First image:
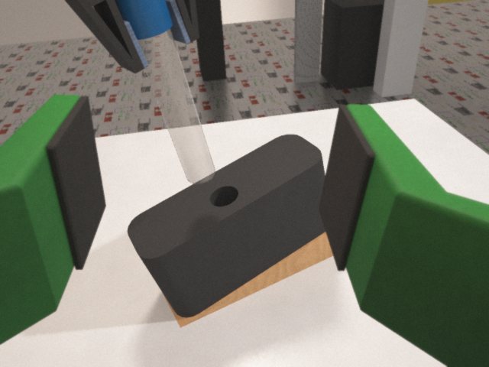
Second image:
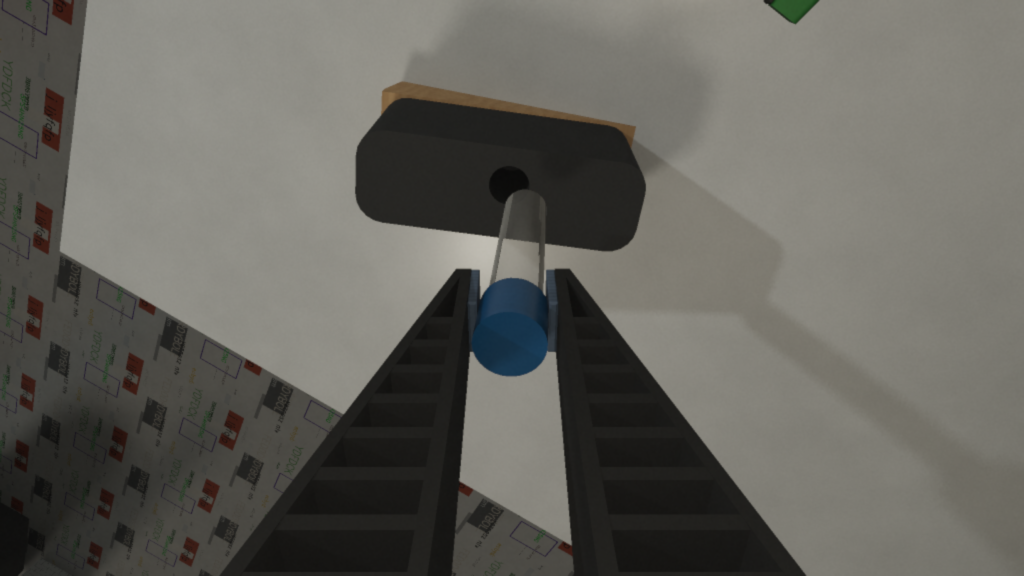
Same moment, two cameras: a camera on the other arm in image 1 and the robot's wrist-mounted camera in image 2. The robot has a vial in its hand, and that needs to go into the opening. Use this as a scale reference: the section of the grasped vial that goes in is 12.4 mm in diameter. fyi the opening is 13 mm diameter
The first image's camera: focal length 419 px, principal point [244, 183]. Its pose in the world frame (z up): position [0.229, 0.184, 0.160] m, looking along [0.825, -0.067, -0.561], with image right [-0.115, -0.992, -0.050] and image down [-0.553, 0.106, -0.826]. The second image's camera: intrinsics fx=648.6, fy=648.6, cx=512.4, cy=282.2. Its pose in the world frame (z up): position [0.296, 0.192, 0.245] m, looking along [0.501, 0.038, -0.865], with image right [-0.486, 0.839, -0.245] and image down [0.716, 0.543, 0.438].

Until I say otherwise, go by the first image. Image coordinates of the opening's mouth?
[224, 196]
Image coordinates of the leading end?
[201, 175]
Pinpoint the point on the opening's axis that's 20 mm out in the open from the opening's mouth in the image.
[210, 161]
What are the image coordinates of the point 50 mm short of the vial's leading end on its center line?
[162, 63]
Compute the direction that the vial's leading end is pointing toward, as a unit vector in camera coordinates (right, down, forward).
[0.20, 0.74, 0.64]
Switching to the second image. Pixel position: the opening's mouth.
[509, 185]
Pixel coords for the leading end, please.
[525, 208]
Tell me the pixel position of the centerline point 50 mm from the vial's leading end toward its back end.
[516, 284]
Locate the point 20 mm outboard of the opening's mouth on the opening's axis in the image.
[507, 209]
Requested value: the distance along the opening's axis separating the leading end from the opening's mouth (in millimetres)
15.4 mm
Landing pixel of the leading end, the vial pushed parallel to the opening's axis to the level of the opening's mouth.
[526, 190]
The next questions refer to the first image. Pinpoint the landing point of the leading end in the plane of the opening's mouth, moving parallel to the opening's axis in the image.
[212, 201]
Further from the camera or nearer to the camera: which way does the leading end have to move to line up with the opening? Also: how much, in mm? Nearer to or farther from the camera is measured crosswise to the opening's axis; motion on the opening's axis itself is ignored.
Further, 0.5 mm
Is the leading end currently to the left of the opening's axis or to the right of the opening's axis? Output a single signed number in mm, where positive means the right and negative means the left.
-5.6
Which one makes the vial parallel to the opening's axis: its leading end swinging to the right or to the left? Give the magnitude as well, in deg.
Right, 2°
